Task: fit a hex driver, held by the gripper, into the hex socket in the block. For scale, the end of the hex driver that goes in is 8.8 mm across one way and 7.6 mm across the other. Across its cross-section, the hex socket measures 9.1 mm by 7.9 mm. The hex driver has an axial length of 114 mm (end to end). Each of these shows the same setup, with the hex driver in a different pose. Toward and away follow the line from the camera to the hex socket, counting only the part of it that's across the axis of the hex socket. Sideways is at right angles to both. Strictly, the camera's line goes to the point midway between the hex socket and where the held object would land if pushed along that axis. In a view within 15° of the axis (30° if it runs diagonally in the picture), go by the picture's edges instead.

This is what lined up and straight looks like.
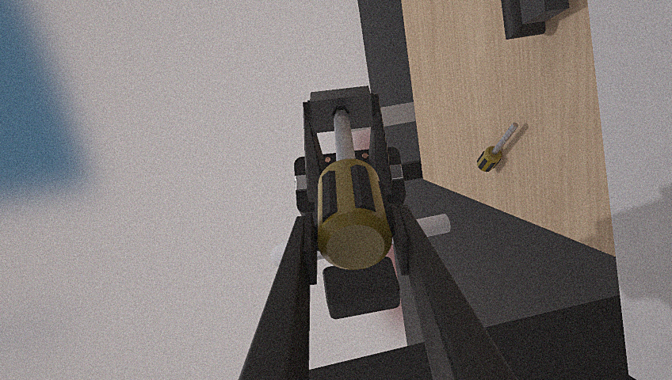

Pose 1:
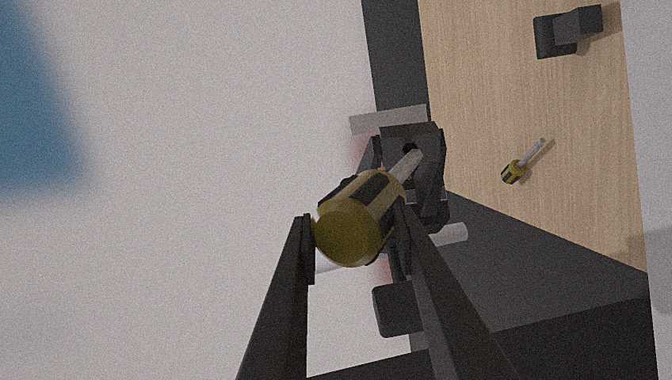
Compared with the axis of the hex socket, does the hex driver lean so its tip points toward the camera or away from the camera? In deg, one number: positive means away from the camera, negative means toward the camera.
22
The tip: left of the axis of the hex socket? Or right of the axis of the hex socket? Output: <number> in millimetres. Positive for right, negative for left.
1.7
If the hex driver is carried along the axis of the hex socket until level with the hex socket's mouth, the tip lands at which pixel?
(412, 146)

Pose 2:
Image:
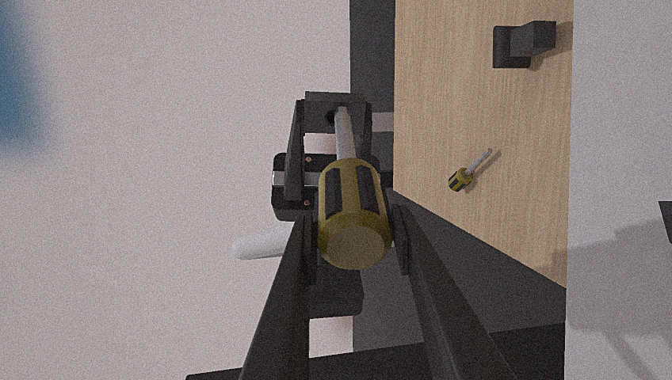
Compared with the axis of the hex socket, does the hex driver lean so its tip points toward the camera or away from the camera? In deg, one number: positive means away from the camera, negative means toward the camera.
-1
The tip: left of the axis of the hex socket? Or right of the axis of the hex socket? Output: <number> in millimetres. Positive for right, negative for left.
5.0
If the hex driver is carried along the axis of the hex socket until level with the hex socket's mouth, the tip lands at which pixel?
(341, 111)
